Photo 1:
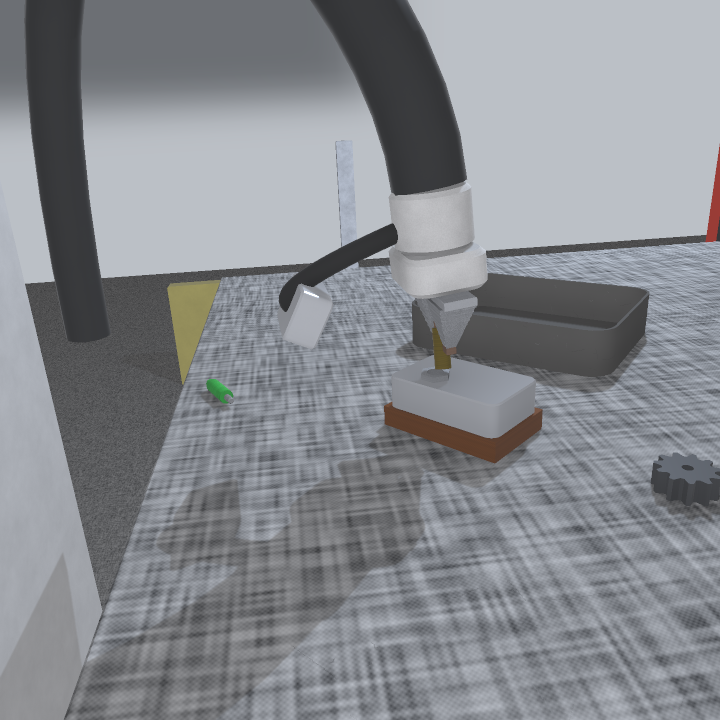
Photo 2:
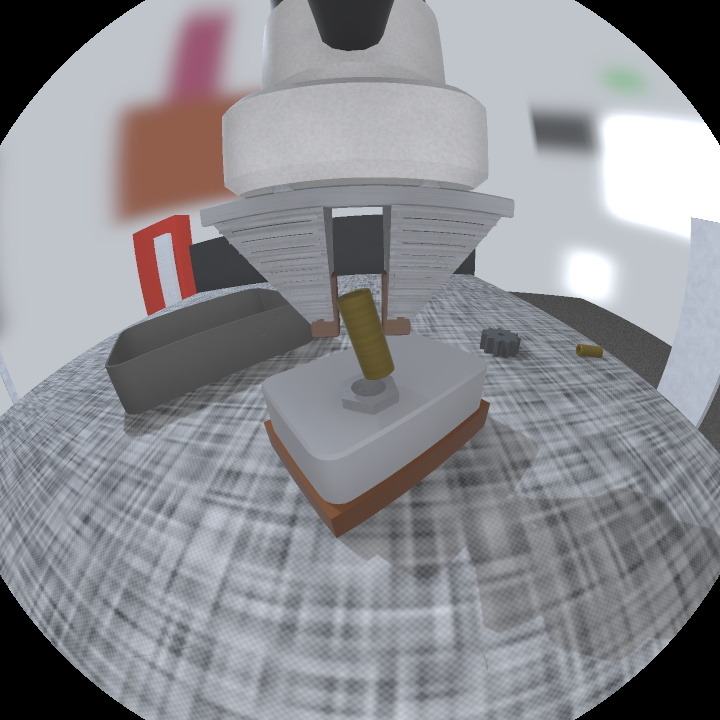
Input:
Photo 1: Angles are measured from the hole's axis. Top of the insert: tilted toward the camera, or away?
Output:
Away
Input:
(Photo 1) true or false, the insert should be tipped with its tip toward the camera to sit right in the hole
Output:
false
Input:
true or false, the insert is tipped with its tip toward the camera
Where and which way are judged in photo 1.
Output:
true
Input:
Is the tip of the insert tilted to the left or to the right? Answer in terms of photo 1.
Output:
The tip is tilted to the right.
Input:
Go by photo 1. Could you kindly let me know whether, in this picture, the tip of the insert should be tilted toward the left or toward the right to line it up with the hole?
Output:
The tip should be tilted toward the left.
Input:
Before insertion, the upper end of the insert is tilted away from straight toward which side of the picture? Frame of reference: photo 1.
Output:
Left
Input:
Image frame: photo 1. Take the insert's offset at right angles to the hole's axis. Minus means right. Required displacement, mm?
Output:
5.8 mm
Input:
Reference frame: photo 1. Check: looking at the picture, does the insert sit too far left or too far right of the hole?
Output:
Too far right
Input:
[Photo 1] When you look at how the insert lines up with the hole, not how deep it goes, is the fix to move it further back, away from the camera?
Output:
Yes
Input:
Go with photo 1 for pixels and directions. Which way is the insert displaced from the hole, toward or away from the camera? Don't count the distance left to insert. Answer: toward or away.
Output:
toward
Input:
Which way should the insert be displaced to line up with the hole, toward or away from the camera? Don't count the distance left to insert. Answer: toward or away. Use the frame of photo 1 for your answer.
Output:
away
